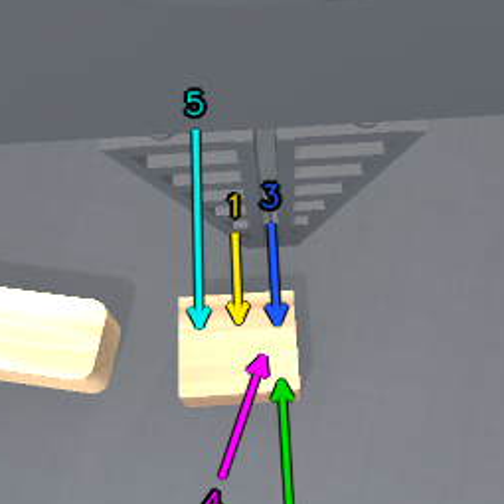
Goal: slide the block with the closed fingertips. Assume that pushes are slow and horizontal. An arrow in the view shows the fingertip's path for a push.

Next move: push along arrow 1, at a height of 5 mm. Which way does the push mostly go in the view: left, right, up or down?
down

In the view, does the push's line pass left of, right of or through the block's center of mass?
Through it

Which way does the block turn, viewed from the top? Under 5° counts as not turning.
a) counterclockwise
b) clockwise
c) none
c
